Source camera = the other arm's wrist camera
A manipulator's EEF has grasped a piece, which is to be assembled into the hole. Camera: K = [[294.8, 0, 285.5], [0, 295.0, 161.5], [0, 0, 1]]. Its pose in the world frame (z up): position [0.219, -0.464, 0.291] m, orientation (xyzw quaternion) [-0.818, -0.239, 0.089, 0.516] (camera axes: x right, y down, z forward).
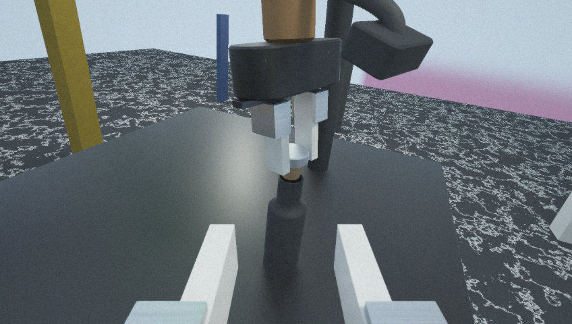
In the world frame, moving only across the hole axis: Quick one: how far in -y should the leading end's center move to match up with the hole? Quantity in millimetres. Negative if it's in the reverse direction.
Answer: 0.3
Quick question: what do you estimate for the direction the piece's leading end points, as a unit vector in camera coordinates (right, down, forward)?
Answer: [-0.06, 0.85, 0.52]
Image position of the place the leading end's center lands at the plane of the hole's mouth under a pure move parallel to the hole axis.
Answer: (290, 176)
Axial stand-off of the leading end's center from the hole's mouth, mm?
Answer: 1.9 mm
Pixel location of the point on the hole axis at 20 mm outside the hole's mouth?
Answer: (293, 160)
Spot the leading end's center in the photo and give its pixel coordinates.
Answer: (290, 175)
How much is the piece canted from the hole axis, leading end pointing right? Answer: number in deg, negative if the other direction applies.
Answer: 2
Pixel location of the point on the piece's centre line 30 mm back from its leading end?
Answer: (292, 151)
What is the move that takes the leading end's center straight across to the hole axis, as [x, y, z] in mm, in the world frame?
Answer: [1.0, -0.3, 0.0]
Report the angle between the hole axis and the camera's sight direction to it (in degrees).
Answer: 60°
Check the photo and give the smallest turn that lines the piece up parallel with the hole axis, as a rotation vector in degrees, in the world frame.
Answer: [-5, 0, 0]
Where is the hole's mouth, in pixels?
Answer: (291, 176)
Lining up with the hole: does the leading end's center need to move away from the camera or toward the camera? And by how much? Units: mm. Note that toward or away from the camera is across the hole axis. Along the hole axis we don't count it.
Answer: Can't tell exactly from this view: somewhere between 3.0 mm toward and 7.0 mm away. A closer look or another angle would help.
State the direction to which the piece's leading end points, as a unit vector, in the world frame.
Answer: [0.00, 0.09, -1.00]
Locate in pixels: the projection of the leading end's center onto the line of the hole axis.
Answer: (291, 175)
